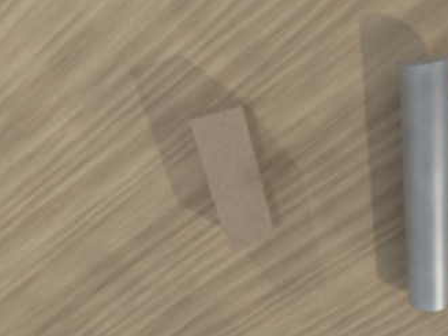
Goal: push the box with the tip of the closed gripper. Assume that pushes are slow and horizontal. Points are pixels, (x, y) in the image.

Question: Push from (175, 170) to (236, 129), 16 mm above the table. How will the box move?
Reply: It slides, and turns clockwise by about 40° (seen from above).
